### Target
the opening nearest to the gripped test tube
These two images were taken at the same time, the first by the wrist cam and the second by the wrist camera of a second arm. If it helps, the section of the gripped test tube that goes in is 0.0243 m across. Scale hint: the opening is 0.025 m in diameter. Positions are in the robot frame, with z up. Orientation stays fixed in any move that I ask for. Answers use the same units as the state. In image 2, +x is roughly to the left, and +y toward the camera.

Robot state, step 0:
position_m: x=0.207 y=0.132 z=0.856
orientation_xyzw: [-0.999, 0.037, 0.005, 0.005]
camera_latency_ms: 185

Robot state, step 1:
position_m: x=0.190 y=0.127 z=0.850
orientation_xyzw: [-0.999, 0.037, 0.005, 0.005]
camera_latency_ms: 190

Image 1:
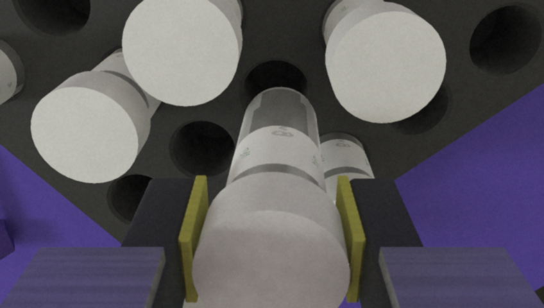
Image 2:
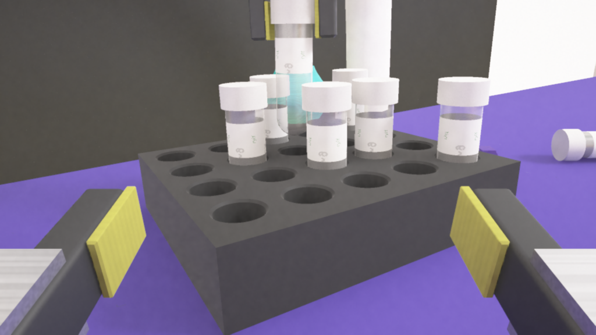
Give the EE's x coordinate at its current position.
0.190 m
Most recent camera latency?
190 ms
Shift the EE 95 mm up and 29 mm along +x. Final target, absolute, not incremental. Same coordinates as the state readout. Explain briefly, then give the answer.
Now at x=0.190 y=0.127 z=0.850
Move by x=0.029 y=0.000 z=0.095
x: 0.190 + 0.029 = 0.219
y: 0.127 + 0.000 = 0.127
z: 0.850 + 0.095 = 0.945
Answer: x=0.219 y=0.127 z=0.945
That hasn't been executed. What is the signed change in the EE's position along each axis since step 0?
x=-0.017 y=-0.005 z=-0.006
